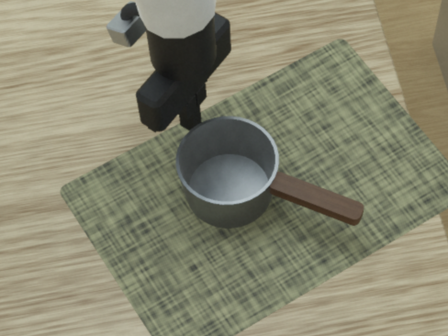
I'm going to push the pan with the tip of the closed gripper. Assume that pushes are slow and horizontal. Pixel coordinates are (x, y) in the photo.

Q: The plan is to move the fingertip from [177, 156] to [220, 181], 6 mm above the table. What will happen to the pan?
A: It slides along with almost no turn.
